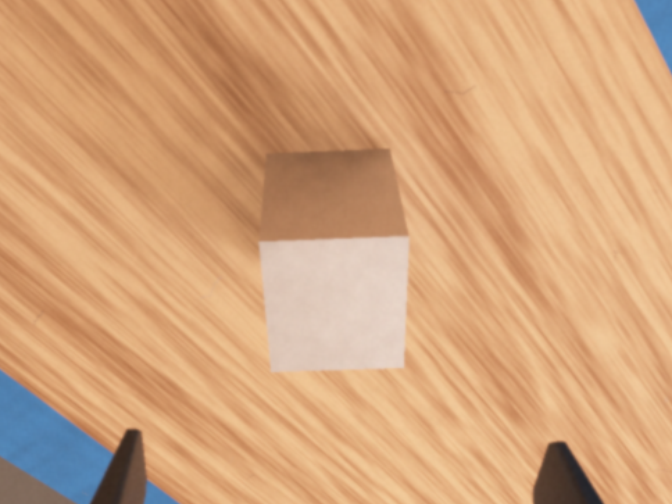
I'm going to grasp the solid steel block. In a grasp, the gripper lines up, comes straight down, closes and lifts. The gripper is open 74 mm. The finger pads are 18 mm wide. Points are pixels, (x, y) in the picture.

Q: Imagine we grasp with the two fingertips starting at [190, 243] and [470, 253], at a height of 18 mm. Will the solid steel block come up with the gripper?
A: Yes.
